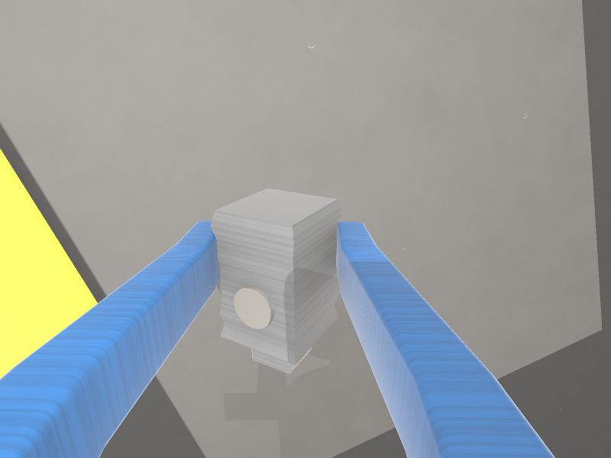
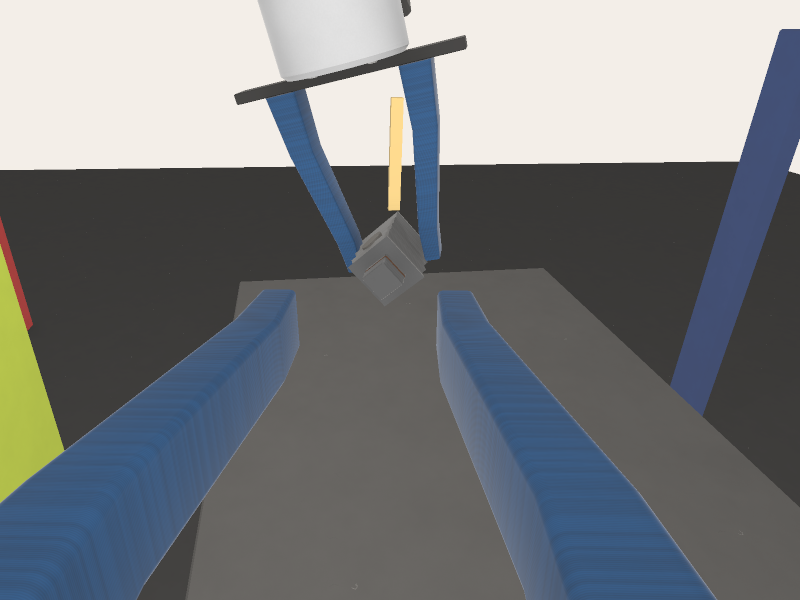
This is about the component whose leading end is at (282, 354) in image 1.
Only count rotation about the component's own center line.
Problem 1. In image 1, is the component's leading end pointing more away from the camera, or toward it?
away
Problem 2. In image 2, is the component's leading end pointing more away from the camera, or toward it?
toward
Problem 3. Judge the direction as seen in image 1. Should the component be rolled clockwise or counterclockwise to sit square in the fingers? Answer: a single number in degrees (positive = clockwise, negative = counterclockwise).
-29
